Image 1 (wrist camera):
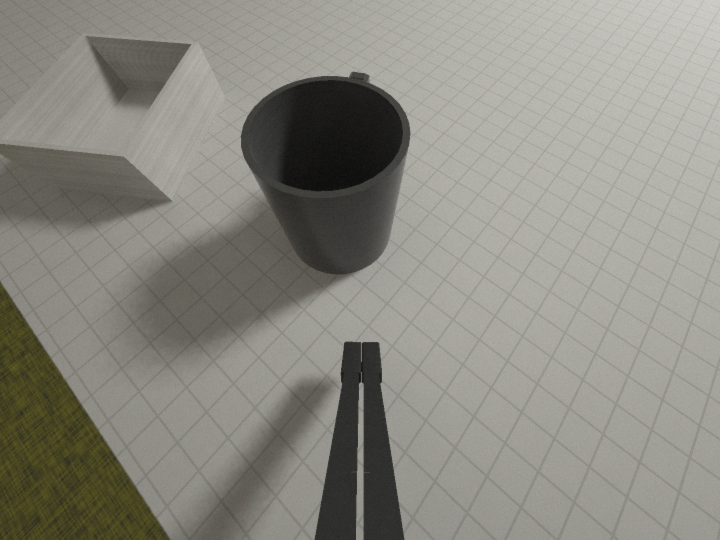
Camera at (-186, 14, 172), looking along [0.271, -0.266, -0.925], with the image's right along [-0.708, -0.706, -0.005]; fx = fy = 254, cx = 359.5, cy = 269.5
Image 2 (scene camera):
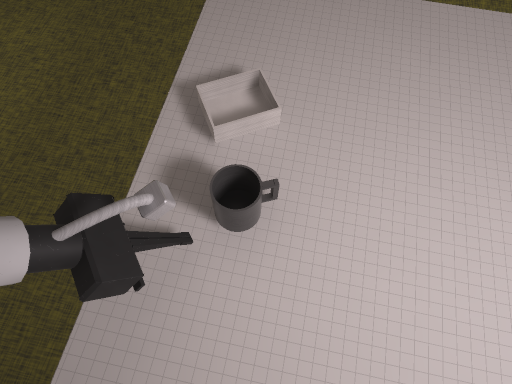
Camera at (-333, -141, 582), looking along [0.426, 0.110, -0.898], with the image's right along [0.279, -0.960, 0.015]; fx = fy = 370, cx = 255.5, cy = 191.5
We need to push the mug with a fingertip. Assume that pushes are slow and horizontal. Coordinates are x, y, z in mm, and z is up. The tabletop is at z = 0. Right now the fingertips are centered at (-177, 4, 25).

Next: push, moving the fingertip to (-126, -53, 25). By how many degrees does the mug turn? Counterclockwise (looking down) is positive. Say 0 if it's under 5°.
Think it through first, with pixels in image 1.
The push goes from (361, 347) to (368, 228).
In image 1, it goes mostly up.
The center of mass is at (338, 190). Projected to the push's height, it's at (339, 201).
The push's line passes right of the center of mass.
Pushing up, right of the center of mass, turns it counterclockwise.
Answer: 9

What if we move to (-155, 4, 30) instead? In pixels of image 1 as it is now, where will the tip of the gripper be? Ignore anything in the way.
(334, 317)

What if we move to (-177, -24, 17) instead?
(394, 315)

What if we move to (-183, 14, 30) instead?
(358, 369)

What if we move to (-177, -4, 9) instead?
(370, 340)
